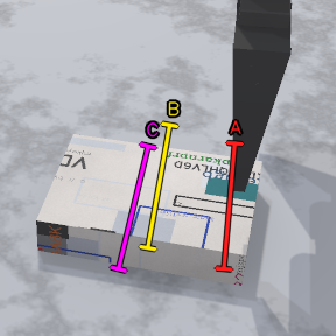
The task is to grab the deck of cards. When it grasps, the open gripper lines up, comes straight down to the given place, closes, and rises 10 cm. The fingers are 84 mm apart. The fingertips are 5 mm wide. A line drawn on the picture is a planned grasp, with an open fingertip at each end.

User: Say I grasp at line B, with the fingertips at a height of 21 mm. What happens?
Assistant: The fingers miss it, and close on air.
